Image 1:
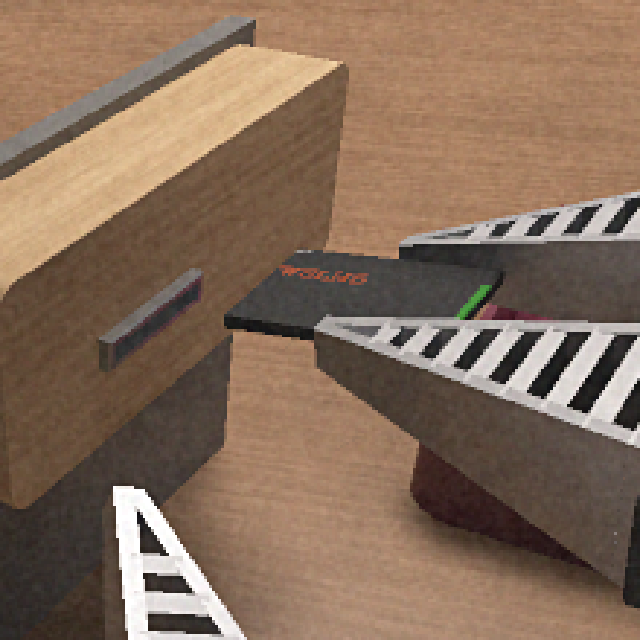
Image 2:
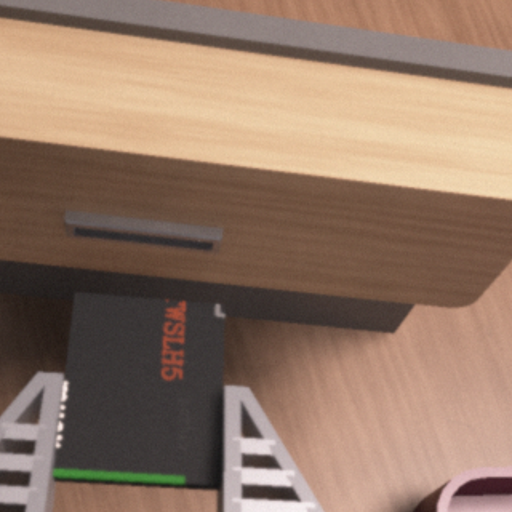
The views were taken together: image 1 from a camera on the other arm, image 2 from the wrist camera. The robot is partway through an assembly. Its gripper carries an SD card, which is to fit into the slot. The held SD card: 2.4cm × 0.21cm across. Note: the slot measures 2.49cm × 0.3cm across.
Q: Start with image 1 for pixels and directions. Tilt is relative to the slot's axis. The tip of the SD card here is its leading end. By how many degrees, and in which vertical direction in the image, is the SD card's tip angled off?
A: 8° down
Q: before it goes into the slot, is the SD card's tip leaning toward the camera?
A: no
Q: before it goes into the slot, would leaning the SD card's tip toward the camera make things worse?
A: no
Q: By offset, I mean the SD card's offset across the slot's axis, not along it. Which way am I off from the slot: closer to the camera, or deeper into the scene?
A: Closer to the camera.
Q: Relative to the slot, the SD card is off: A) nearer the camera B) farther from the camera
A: A
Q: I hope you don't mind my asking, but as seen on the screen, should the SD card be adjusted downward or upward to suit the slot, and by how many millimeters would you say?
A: Downward, 10.2 mm
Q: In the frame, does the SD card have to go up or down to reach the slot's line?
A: It has to go down in the frame.
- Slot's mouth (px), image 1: (158, 321)
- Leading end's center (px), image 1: (262, 286)
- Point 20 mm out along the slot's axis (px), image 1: (264, 357)
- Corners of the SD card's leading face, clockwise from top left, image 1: (222, 314), (298, 248), (299, 260), (223, 327)
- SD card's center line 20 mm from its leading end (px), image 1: (388, 302)
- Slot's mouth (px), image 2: (143, 239)
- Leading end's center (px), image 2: (150, 301)
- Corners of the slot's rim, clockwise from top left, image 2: (73, 227), (213, 242), (211, 250), (74, 235)
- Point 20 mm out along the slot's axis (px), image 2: (133, 341)
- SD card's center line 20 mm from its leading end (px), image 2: (142, 410)
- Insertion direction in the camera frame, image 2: [0.05, -0.94, 0.34]
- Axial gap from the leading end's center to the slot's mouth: 17.2 mm
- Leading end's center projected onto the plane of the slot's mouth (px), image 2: (159, 209)
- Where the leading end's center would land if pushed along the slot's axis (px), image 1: (168, 257)
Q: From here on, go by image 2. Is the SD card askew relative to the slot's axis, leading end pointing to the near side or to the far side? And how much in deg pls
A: Far side, 9 degrees
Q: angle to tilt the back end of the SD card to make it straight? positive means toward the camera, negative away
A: -9°
